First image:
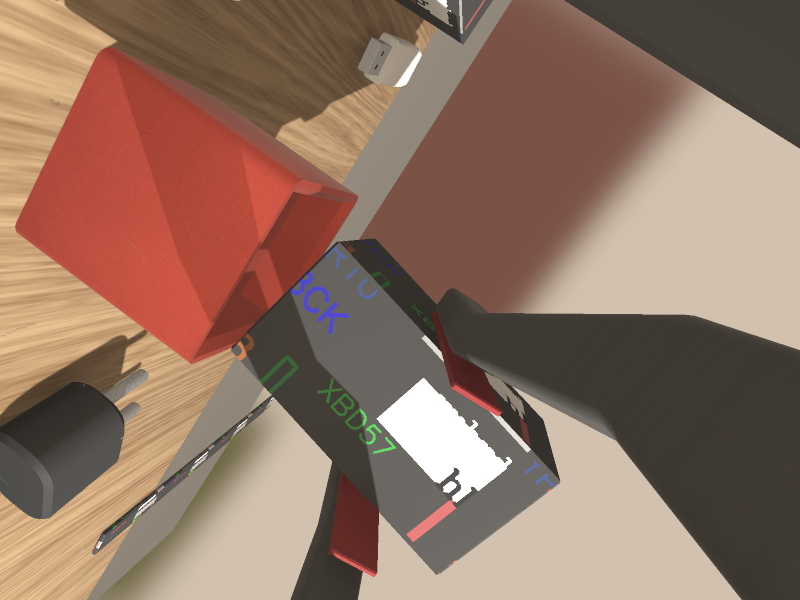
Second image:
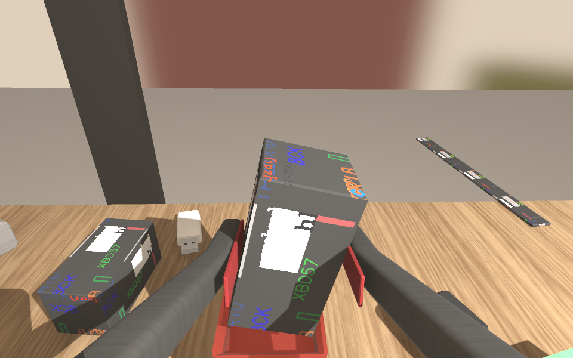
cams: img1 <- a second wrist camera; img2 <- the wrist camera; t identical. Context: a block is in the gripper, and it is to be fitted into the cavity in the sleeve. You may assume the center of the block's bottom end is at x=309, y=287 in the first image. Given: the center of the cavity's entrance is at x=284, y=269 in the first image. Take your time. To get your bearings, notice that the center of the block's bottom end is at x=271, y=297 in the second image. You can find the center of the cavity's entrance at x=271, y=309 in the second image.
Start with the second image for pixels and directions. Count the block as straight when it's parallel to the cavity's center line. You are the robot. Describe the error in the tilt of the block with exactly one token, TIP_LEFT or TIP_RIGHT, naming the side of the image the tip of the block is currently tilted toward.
TIP_LEFT
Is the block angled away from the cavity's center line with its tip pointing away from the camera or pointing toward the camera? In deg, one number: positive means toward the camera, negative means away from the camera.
1
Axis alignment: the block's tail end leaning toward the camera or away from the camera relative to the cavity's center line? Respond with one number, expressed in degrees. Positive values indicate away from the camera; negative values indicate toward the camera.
1
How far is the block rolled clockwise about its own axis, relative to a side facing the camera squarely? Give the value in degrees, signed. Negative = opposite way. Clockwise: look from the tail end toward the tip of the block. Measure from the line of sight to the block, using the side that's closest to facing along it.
-12
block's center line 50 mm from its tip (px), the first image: x=457, y=448
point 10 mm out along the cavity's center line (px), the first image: x=319, y=294
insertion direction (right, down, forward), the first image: [-0.81, -0.58, 0.09]
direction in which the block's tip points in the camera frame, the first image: [-0.68, -0.73, 0.02]
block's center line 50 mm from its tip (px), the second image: x=300, y=198
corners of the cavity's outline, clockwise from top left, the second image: x=233, y=277, x=310, y=276, x=318, y=349, x=221, y=350
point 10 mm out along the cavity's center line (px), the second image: x=271, y=292
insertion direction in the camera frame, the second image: [-0.01, 0.87, 0.49]
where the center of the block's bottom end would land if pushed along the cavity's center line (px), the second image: x=271, y=308
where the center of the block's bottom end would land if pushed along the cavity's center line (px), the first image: x=285, y=269
